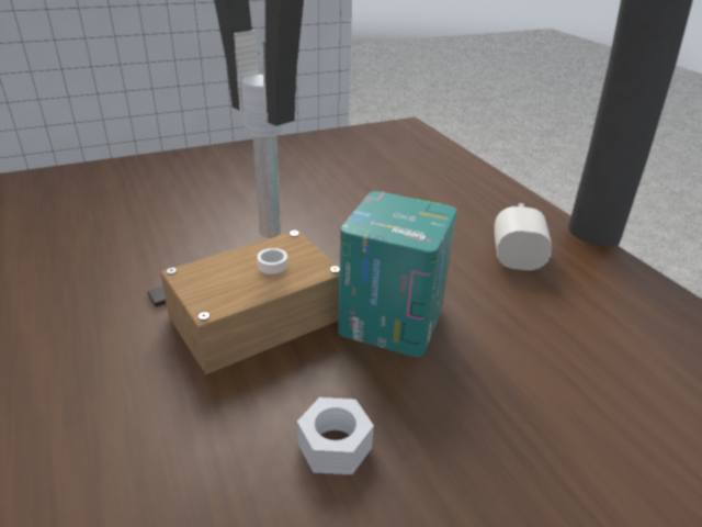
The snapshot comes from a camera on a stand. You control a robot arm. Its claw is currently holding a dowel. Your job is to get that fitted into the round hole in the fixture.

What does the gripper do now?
It's lined up and straight, so slide it straight in.
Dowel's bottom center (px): [270, 233]
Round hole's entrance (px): [272, 256]
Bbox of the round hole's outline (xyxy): [260, 249, 284, 262]
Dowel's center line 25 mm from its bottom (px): [268, 195]
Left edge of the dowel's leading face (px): [260, 233]
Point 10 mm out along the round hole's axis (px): [271, 242]
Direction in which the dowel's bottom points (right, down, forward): [-0.03, 0.83, 0.56]
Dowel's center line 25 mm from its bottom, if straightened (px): [268, 195]
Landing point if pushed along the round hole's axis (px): [271, 255]
